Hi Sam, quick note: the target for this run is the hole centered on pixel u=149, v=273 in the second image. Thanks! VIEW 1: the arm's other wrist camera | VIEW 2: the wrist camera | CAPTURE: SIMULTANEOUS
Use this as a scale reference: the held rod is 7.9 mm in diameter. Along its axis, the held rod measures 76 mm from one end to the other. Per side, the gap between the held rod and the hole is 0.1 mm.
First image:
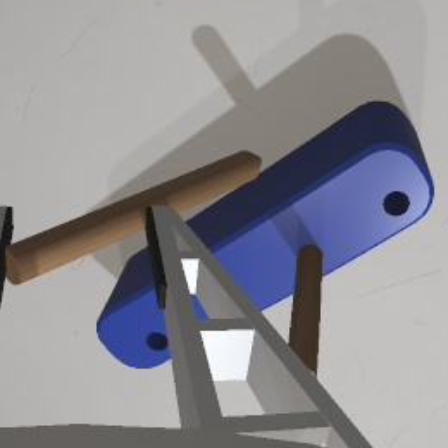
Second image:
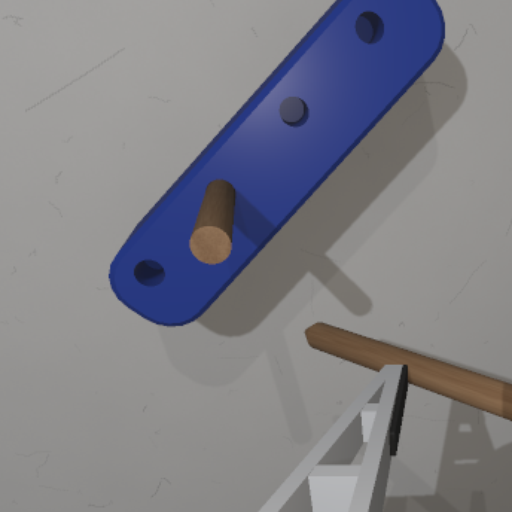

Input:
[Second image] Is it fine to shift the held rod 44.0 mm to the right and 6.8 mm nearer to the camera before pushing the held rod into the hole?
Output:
No. That move goes the wrong way. Tilt the held rod's rear end 33 degrees to the left and 10 degrees further from the camera, pivoting on its tip. Shift the held rod 44.0 mm to the left and 6.8 mm nearer to the camera. Then slide it straight in.
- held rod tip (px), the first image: [258, 160]
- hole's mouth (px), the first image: [396, 203]
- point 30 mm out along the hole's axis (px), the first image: [405, 256]
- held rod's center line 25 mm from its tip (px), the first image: [192, 188]
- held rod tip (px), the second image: [307, 331]
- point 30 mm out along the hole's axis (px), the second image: [133, 308]
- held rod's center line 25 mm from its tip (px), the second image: [366, 352]
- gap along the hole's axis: 19.7 mm
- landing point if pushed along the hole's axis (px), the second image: [302, 308]
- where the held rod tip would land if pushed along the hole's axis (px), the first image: [264, 133]
